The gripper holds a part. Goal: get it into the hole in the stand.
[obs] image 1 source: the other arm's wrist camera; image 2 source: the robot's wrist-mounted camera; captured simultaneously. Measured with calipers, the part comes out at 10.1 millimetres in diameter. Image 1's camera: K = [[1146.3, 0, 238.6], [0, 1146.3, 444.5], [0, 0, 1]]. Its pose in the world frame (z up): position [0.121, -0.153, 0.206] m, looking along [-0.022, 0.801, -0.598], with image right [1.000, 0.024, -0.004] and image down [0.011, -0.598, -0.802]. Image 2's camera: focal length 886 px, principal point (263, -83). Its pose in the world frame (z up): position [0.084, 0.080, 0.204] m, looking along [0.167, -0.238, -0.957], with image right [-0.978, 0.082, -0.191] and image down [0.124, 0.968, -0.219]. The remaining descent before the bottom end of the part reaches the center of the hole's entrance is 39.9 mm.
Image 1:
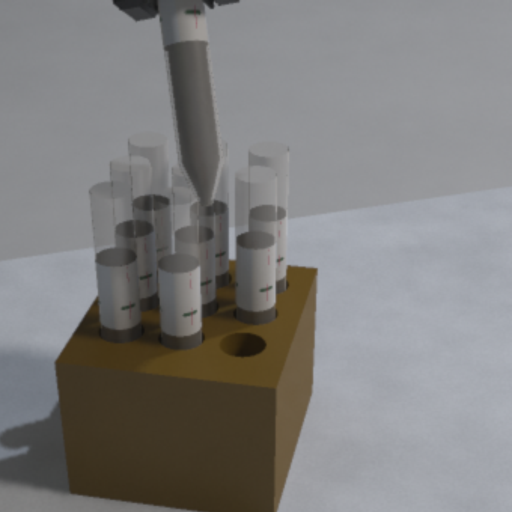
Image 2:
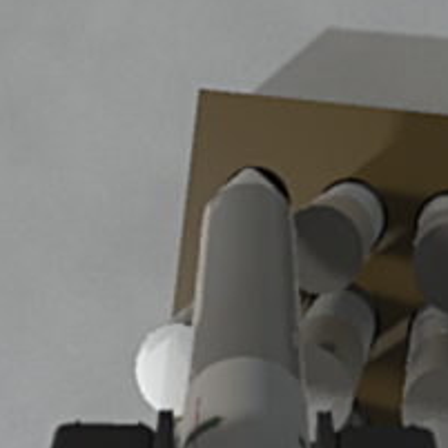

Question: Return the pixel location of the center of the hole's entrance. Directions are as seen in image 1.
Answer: (242, 344)

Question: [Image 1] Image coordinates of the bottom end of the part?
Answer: (206, 205)

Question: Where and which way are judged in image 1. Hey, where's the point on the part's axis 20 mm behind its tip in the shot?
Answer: (195, 114)

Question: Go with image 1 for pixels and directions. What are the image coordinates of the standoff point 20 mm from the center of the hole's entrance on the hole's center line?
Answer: (242, 272)

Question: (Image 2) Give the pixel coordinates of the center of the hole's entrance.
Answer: (255, 203)

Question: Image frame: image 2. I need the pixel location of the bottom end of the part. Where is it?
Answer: (249, 177)

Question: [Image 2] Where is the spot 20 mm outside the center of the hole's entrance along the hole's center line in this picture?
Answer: (227, 215)

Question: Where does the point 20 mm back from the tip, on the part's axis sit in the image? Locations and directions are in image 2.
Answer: (247, 289)

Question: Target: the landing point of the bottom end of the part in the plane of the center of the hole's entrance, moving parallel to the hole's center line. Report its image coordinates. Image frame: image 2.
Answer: (299, 162)

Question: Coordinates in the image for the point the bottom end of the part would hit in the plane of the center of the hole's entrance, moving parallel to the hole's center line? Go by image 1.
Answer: (210, 356)

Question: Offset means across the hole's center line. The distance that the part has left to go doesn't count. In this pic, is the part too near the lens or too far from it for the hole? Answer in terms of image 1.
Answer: Too near

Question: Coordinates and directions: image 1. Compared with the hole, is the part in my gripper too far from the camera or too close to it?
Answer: It's too close to the camera.

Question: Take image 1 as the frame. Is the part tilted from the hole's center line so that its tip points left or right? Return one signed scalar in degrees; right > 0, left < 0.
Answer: 6.6

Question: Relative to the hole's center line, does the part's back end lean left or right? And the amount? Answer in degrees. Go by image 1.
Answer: left, 6.6°

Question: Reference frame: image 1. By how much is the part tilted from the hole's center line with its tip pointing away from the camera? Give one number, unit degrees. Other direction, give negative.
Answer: -29.6

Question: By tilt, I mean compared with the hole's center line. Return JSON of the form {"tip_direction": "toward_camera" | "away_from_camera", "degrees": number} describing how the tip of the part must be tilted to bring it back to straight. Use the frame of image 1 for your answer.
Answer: {"tip_direction": "away_from_camera", "degrees": 29.6}

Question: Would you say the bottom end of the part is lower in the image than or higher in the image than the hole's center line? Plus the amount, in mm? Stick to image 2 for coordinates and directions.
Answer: higher, 6 mm

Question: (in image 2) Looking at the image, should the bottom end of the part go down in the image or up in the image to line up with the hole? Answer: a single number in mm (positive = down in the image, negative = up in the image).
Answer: 6
